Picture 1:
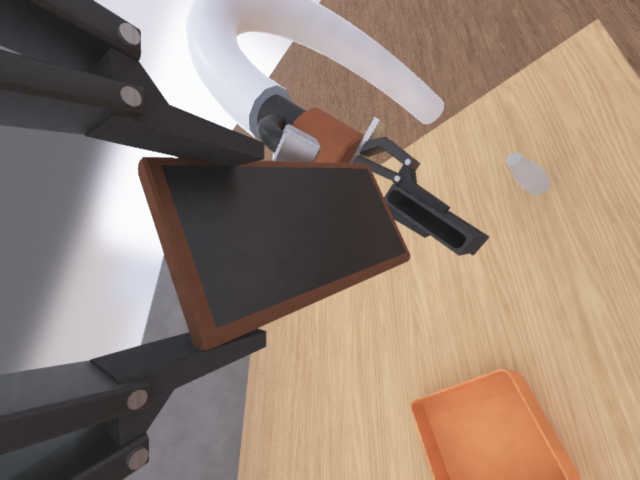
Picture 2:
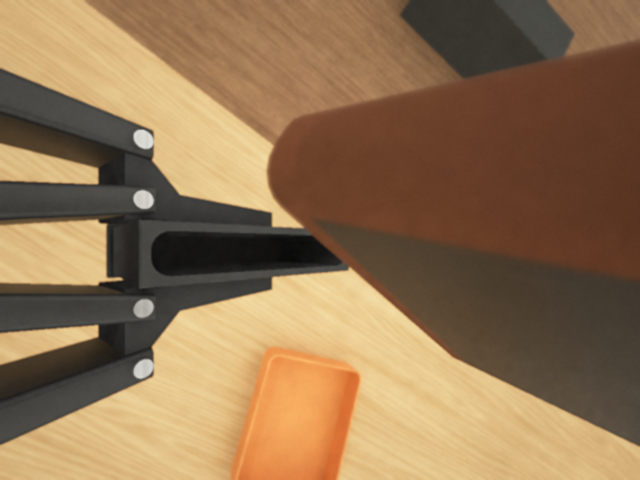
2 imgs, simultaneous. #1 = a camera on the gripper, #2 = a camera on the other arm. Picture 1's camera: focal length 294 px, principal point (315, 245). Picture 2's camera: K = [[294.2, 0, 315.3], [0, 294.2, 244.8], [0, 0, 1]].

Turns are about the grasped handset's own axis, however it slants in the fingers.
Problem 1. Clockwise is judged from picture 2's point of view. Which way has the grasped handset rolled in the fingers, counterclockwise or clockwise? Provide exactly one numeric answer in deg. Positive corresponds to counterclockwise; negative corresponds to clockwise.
22
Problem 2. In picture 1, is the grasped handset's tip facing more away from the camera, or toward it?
Away
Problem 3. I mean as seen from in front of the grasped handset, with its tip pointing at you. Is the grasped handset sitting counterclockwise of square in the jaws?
No
